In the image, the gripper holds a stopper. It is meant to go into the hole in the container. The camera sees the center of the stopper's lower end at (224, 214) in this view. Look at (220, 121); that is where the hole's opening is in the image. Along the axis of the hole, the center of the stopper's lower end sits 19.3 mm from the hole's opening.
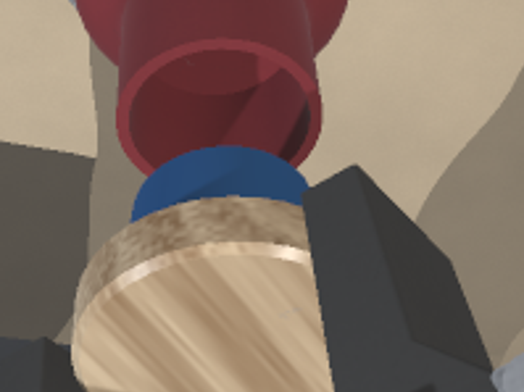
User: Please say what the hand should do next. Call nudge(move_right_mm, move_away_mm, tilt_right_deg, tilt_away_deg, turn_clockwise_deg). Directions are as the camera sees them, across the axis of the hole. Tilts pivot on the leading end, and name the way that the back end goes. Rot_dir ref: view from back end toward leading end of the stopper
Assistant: nudge(0.0, 0.1, 0, 0, 0)
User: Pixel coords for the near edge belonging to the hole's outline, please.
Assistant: (216, 49)
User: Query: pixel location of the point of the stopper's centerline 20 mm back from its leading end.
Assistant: (230, 333)
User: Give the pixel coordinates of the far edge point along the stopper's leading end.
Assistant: (227, 276)
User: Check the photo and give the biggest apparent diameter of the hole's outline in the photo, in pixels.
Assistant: 182 px
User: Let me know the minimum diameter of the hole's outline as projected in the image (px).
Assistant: 138 px
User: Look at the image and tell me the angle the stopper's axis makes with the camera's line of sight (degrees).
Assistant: 45°
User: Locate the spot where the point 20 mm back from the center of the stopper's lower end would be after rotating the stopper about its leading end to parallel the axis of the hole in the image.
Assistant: (230, 333)
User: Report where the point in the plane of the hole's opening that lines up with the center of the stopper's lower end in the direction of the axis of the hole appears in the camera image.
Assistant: (219, 121)
